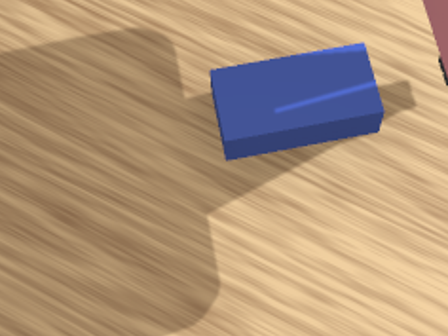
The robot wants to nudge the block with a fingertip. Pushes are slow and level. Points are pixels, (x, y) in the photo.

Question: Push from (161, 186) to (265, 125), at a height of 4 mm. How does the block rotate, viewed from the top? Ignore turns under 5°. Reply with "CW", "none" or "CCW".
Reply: none
